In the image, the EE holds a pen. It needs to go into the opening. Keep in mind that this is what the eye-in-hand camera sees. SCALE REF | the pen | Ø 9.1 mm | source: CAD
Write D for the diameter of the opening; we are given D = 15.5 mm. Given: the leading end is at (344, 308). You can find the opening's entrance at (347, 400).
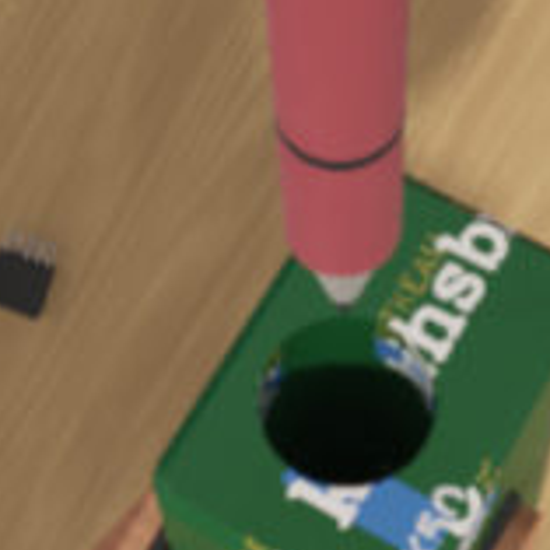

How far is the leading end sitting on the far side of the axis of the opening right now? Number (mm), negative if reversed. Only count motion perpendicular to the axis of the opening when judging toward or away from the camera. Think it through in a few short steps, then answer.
Leading end at (344, 308), opening at (347, 400)
Gap along the axis ≈ 5.2 mm
Pushed straight in, it lands at (345, 330)
Its miss has a component of 69.5 px away from the camera
Scale that way ≈ 11.03 px/mm
Offset = 69.5 / 11.03 = 6.3 mm
So: 6.3
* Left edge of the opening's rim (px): (257, 402)
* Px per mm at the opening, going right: 11.7
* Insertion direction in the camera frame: [0.00, 0.51, 0.86]
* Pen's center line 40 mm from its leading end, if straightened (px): (339, 85)
